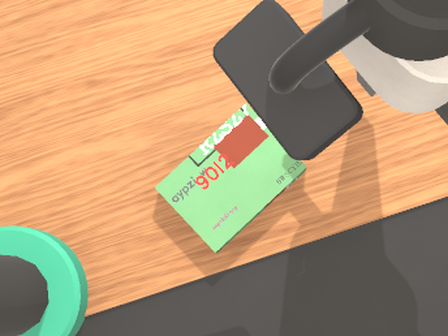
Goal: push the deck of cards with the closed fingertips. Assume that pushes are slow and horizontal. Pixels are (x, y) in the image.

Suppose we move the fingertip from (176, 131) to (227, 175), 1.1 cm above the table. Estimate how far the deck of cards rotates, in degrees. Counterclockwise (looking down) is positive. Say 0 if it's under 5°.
0
